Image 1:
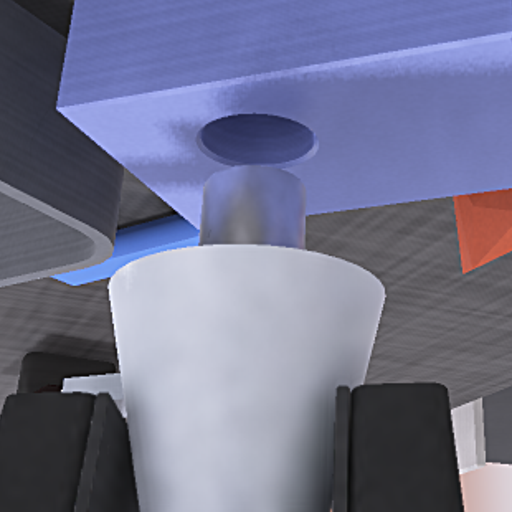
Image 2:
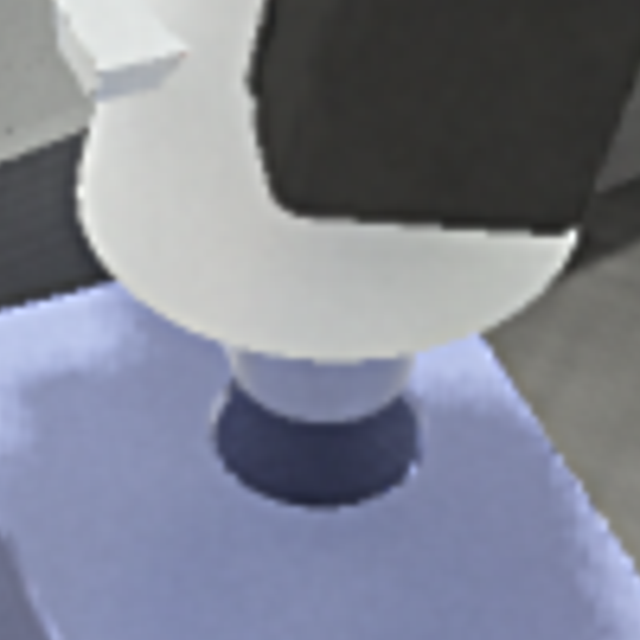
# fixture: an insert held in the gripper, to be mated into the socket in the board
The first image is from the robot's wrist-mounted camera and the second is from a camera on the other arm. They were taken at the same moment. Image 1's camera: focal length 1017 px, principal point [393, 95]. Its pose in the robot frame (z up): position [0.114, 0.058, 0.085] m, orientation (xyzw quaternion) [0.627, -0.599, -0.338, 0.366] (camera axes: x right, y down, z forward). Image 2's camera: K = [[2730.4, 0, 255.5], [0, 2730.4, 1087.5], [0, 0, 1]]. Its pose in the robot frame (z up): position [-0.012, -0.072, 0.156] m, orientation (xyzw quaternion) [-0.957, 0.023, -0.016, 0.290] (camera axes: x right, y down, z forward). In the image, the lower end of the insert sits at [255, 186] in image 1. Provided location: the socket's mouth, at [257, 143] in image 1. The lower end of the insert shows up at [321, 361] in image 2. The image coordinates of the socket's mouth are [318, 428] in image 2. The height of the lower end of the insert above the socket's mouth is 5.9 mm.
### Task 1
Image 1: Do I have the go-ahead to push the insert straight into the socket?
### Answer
Yes. It's lined up and straight, so guide it straight in.

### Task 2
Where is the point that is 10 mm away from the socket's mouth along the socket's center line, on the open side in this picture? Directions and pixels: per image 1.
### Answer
[253, 217]

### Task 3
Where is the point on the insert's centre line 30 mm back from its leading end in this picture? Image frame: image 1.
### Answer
[240, 443]

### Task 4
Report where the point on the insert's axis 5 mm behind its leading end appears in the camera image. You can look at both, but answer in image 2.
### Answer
[324, 300]

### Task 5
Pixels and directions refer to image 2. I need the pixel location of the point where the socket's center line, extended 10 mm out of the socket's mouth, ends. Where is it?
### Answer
[324, 312]

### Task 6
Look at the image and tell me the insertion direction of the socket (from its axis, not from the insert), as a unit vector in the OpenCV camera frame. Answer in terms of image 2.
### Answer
[-0.02, 0.56, 0.83]

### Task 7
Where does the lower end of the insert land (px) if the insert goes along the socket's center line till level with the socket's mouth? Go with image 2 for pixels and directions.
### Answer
[318, 428]

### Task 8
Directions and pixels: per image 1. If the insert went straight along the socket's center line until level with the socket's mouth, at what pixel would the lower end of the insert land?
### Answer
[257, 143]
